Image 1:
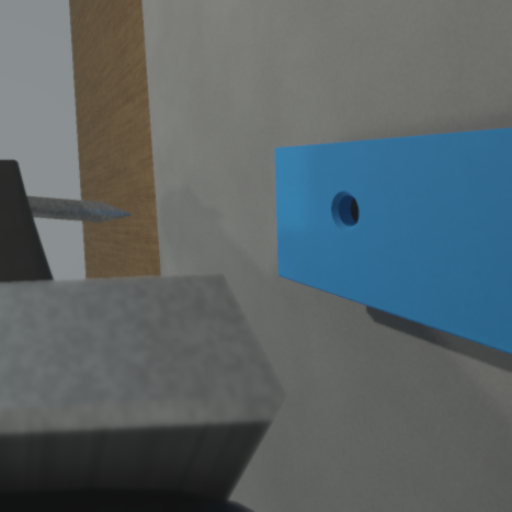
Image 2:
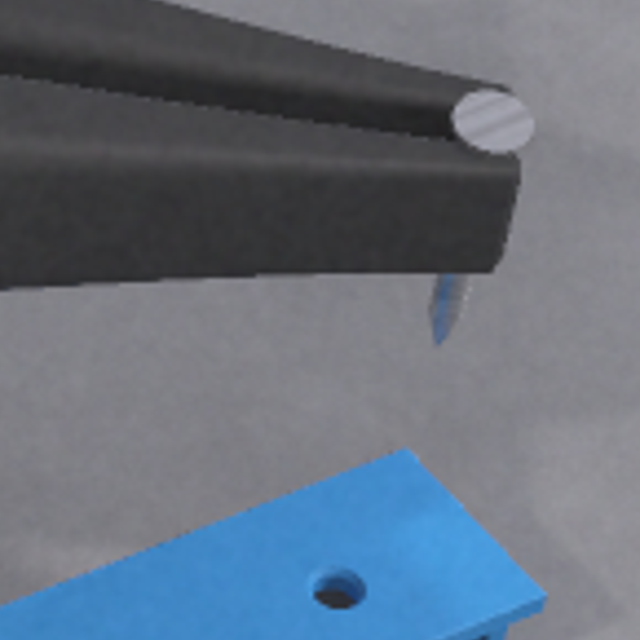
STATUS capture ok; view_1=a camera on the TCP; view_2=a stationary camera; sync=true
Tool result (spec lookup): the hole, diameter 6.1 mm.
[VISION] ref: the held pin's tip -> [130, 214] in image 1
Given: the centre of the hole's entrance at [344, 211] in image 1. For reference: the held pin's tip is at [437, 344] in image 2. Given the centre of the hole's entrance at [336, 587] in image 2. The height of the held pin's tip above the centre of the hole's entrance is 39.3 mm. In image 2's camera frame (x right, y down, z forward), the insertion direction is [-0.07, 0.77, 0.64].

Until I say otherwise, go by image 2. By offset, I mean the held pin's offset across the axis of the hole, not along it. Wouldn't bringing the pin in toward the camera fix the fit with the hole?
Yes

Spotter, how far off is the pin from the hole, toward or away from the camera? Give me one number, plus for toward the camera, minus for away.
-5 mm

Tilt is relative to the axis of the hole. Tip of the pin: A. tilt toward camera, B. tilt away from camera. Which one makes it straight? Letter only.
A

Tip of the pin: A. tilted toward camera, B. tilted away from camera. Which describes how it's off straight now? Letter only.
B

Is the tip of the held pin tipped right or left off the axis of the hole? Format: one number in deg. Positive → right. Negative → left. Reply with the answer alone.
-2

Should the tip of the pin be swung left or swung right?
It should be swung right.

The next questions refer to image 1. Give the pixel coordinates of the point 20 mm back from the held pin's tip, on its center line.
[36, 207]

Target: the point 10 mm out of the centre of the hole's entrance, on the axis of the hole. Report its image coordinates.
[293, 213]

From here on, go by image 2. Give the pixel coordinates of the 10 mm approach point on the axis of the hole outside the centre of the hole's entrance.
[347, 532]

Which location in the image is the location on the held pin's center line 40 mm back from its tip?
[491, 130]

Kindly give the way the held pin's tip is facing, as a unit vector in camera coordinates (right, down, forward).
[-0.07, 0.66, 0.75]

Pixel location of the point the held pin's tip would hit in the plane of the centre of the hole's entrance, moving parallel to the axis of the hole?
[391, 569]

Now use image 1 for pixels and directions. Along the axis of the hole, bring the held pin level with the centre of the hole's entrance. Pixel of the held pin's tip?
[317, 205]
